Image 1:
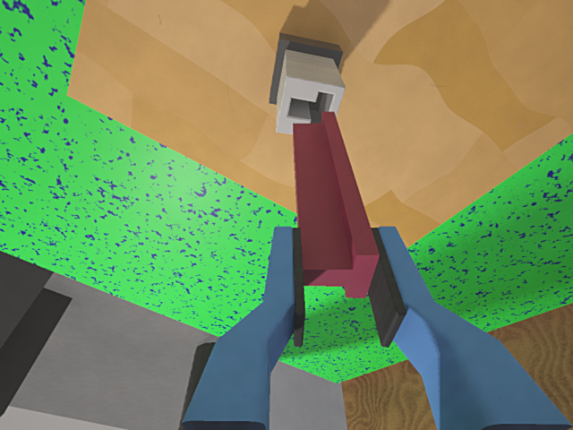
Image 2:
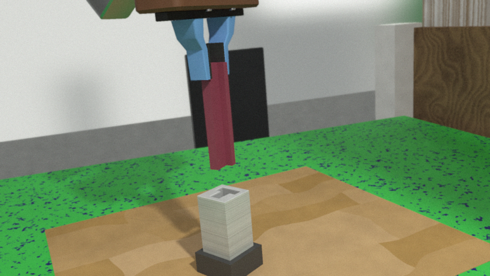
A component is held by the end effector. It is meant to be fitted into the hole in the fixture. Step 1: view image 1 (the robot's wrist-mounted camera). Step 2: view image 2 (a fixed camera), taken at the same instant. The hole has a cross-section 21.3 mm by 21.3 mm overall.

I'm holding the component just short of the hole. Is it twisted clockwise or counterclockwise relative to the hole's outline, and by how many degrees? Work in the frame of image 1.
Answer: Counterclockwise, 11 degrees.
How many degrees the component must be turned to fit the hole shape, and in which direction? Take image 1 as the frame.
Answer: 11° clockwise
